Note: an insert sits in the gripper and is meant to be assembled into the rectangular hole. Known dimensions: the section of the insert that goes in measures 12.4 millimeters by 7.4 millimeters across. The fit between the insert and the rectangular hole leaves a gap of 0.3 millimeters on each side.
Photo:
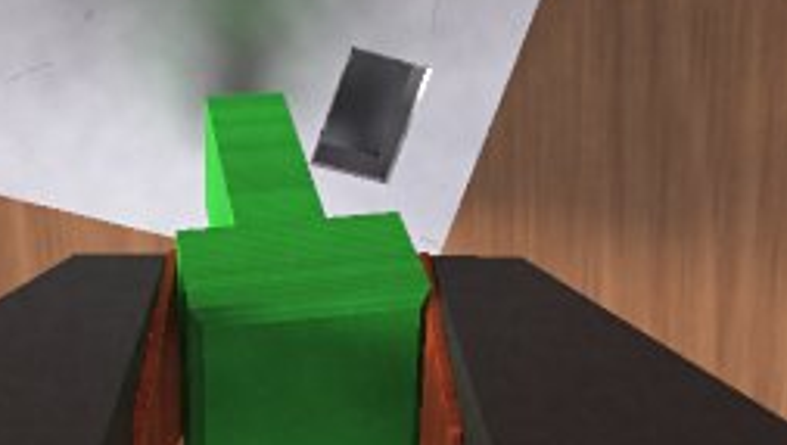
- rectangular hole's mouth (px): (370, 116)
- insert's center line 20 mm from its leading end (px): (276, 273)
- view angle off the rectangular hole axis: 26°
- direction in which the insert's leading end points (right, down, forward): [-0.18, -0.32, 0.93]
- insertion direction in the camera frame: [-0.09, -0.27, 0.96]
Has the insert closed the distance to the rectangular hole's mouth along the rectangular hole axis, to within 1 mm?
no
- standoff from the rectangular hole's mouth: 6.6 mm
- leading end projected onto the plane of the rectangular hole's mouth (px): (241, 120)
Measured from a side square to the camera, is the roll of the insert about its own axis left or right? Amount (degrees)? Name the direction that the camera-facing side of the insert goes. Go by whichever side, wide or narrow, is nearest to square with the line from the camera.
right, 13°
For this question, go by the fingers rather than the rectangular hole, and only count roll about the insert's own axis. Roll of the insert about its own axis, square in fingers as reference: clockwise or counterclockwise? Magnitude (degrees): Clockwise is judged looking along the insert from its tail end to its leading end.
clockwise, 1°
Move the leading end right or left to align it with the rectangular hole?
right
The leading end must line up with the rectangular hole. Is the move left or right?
right
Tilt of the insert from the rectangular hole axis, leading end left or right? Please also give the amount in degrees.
left, 5°
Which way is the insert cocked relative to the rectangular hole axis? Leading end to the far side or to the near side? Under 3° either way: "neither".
near side
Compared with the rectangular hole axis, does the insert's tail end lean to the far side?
yes
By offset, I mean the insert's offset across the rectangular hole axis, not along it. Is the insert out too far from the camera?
No
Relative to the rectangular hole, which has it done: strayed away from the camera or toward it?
toward
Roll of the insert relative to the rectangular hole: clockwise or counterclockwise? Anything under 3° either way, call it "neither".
counterclockwise
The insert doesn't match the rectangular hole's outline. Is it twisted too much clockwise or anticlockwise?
anticlockwise
